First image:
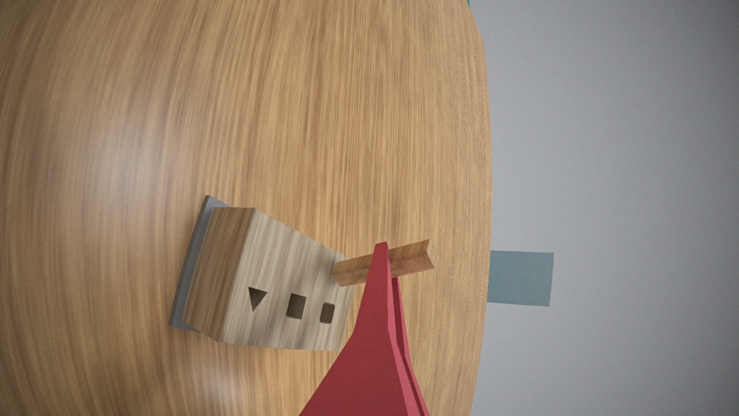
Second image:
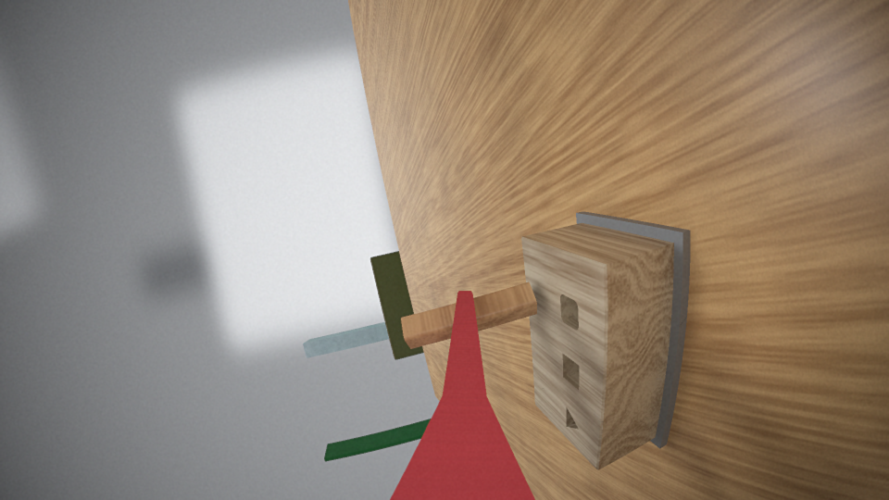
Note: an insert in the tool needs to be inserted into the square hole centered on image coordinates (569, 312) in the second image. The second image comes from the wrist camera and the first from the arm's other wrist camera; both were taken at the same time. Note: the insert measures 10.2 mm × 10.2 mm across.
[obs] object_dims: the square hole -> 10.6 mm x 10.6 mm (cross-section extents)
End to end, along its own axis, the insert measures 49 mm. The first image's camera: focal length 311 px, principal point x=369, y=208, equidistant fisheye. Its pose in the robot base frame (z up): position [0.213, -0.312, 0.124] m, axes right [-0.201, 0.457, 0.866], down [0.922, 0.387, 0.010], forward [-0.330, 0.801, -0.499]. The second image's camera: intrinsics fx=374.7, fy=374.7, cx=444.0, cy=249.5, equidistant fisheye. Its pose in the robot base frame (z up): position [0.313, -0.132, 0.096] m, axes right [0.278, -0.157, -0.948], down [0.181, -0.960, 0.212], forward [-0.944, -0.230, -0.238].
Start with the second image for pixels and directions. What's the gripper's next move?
Tilt the insert's back end 17° toward the viewer, pivoting on its tip. Twist it 36° anticlockwise, as seen from its back end. Move the insert 8.6 mm toward the bottom of the picture and 18.4 mm toward the viewer. Then guide it straight in.
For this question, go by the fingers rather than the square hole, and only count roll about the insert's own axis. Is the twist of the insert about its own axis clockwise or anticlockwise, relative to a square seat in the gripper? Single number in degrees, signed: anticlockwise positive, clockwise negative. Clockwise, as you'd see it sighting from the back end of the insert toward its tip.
-11
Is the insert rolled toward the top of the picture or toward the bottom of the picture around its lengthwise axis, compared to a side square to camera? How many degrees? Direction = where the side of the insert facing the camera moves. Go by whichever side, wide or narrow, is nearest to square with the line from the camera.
up, 29°
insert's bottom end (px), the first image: x=340, y=274
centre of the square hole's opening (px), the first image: x=327, y=313
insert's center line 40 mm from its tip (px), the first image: x=413, y=258
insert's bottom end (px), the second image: x=532, y=298
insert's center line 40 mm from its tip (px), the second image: x=429, y=327
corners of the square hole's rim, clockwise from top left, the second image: x=559, y=292, x=577, y=302, x=578, y=331, x=561, y=321
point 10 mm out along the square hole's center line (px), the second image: x=543, y=320
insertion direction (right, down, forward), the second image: [0.95, -0.21, 0.24]
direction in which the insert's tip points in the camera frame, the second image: [0.96, -0.27, -0.05]
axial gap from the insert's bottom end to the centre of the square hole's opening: 2.7 mm
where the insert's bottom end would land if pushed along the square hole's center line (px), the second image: x=539, y=296
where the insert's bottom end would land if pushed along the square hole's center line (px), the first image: x=335, y=273
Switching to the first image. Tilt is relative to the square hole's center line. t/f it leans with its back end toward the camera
true
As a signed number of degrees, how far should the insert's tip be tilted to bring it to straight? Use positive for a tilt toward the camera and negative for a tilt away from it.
+7°
